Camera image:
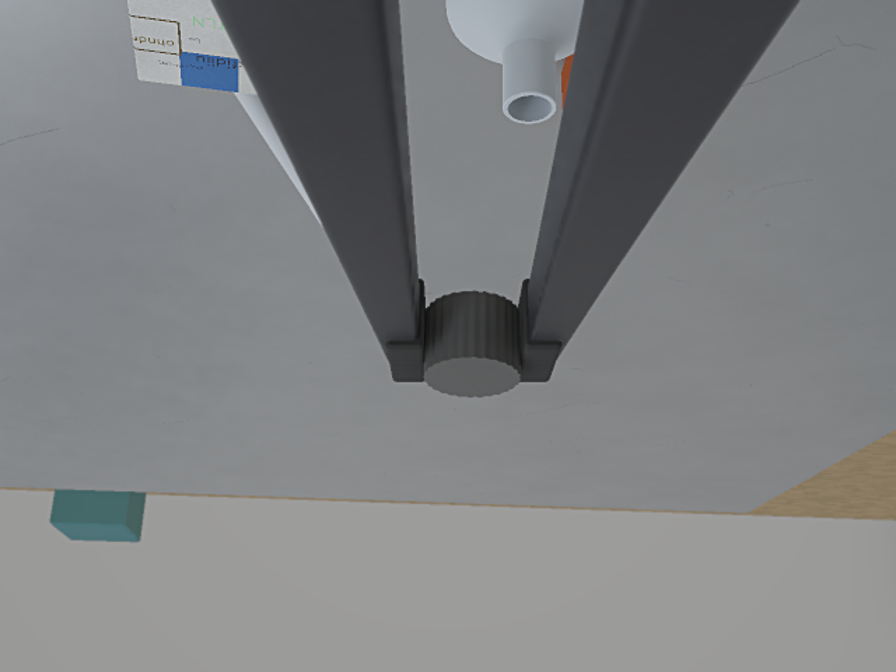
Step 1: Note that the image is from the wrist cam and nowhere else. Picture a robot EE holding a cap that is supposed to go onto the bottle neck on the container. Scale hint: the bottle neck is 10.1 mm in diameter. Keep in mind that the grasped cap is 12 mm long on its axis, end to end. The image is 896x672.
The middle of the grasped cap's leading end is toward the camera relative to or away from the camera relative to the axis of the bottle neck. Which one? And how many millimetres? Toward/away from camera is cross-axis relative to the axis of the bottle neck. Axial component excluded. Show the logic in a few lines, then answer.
Leading end at (472, 313), bottle neck at (529, 108)
Gap along the axis ≈ 45.5 mm
Pushed straight on, it lands at (472, 83)
Its miss has a component of 27.2 px toward the camera
Scale that way ≈ 3.28 px/mm
Offset = 27.2 / 3.28 = 8.3 mm
So: toward, 8.3 mm
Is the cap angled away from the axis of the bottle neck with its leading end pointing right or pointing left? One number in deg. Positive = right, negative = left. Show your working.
Leading end at (472, 313)
10 mm back along its center line: (472, 369)
If it were straight, that would be at (472, 371)
The difference has a component of 0.4 px left
At about 6.29 px/mm, that's 0.4 / 6.29 = 0.1 mm
Its back end leans asin(0.1 / 10) = 1° that way, so its leading end points right
So: +1
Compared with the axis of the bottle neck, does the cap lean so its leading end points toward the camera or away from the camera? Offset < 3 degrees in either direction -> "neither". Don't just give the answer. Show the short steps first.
If it were straight, the cap would be seen about 66° from end-on
It's seen about 62° from end-on
Its back end leans 66 - 62 = 4° toward the camera, so its leading end points away from the camera
So: away
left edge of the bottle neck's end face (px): (502, 109)
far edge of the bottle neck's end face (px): (529, 124)
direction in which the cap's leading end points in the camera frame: [0.02, -0.89, 0.45]
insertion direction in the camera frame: [0.01, -0.92, 0.38]
